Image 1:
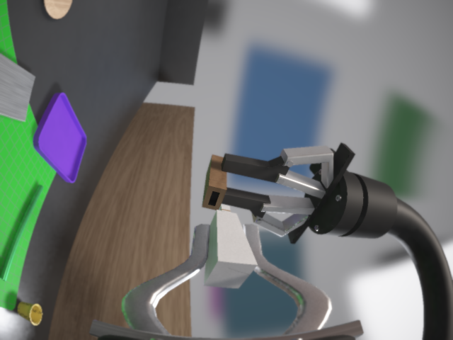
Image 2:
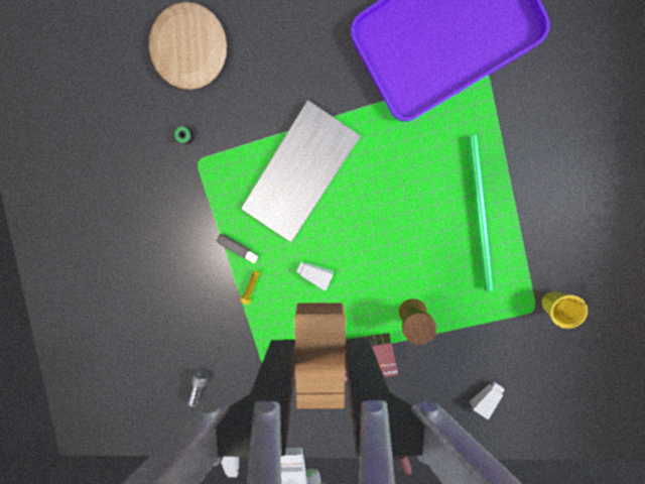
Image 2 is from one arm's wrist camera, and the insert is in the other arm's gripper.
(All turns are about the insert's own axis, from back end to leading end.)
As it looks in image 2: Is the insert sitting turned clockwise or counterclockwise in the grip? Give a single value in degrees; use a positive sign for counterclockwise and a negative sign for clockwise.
20
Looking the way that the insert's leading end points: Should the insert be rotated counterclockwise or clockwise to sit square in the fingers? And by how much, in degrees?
20 degrees counterclockwise
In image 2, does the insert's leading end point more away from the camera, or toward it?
toward
